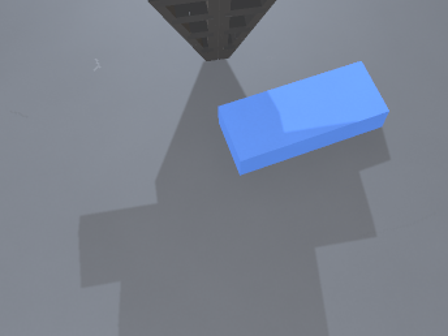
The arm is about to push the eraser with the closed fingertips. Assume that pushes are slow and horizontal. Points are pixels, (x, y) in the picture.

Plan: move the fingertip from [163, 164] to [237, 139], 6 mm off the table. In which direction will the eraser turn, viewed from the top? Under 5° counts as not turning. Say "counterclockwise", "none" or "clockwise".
none
